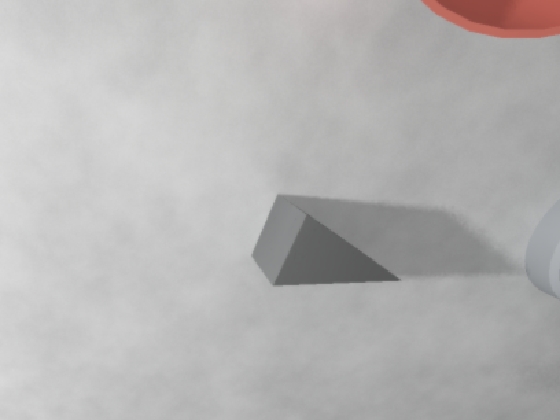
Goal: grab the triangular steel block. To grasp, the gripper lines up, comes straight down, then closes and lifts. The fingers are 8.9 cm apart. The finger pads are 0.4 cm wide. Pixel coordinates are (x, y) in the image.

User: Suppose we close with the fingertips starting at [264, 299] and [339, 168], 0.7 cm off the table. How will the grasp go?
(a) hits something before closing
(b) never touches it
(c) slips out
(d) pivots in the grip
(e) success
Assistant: e
